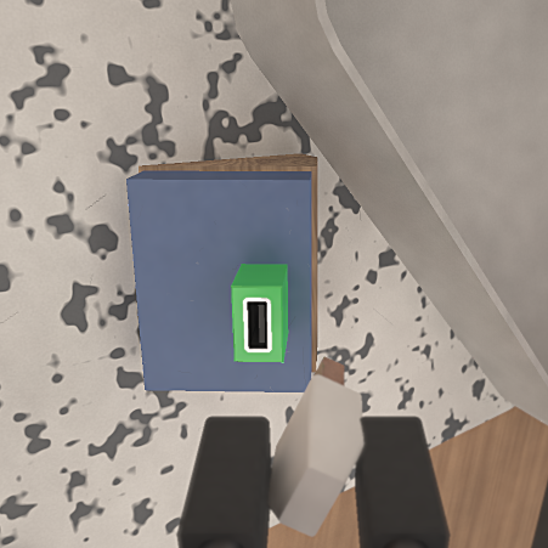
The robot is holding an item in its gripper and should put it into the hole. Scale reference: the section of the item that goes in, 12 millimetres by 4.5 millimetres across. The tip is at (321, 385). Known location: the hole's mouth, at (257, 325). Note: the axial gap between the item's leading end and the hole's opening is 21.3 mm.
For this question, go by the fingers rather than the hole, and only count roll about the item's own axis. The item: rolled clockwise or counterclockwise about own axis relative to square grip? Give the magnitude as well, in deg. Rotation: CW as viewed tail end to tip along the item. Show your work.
Across its tip, its midline runs from (310, 380) to (331, 390)
Square in the fingers, that would run from (309, 384) to (332, 385)
So it's rolled about 25° clockwise
Final answer: 25° clockwise
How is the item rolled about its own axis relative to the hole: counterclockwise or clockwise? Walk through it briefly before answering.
Across its tip, its midline runs from (310, 380) to (331, 390)
Matched to the hole, that would run from (309, 384) to (332, 385)
So it's rolled about 25° clockwise
Final answer: clockwise
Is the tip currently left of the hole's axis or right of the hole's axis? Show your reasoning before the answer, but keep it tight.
Tip at (321, 385), hole at (257, 325)
Gap along the axis ≈ 21.3 mm
Pushed straight in, it lands at (322, 336)
Its miss has a component of 65.7 px right
Scale that way ≈ 4.28 px/mm
Offset = 65.7 / 4.28 = 15.4 mm
Final answer: right
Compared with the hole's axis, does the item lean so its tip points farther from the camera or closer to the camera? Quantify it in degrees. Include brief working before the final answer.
If it were straight, the item would be seen about 31° from end-on
It's seen about 30° from end-on
Its tail end leans 31 - 30 = 1° closer to the camera, so its tip points farther from the camera
Final answer: 1° farther
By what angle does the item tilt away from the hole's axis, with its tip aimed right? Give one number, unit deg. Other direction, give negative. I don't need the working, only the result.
+2
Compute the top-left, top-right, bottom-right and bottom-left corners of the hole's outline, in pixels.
(246, 300), (267, 301), (268, 349), (248, 349)
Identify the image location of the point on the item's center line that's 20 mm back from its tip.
(315, 450)
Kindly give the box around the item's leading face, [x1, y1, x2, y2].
[298, 355, 345, 414]
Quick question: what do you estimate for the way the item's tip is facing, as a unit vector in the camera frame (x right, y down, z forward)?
[0.06, -0.24, 0.97]
